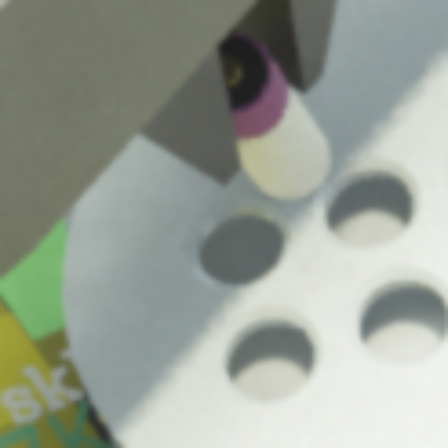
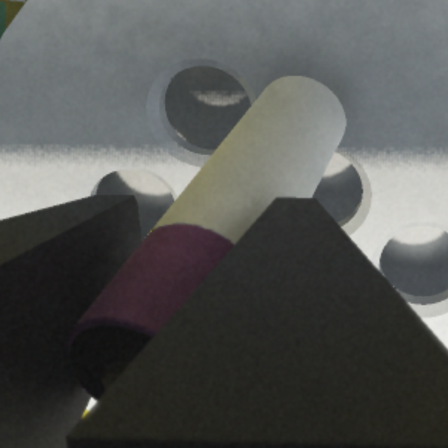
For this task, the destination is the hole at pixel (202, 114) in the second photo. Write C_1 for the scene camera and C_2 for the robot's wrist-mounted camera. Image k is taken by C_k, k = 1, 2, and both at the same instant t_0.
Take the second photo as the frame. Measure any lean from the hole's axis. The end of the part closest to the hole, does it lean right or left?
It leans right.
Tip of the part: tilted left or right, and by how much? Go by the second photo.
Right by 11°
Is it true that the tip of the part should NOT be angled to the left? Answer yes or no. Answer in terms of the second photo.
no
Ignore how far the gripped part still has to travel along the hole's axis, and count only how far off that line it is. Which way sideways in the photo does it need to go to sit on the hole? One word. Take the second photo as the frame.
left
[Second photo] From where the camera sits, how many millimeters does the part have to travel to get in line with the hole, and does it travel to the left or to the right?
16.7 mm, to the left
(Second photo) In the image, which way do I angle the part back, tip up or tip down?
Tip down
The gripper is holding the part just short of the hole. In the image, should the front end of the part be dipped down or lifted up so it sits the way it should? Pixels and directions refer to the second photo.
down
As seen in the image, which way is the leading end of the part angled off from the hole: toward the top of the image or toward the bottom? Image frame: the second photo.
top
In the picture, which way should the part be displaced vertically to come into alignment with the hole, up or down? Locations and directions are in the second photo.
Down
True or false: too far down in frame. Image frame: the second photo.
False
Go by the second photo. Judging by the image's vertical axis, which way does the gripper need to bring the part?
Down
